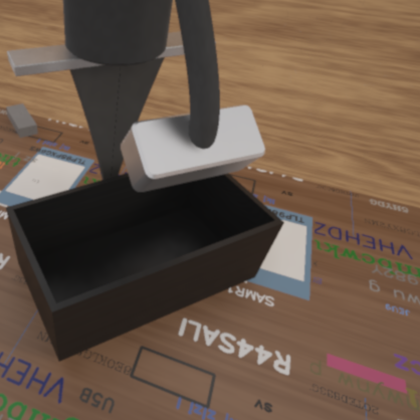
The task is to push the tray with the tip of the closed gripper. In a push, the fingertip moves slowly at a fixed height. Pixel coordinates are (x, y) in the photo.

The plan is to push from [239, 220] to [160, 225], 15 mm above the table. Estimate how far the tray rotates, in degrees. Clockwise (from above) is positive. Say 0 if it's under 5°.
-13
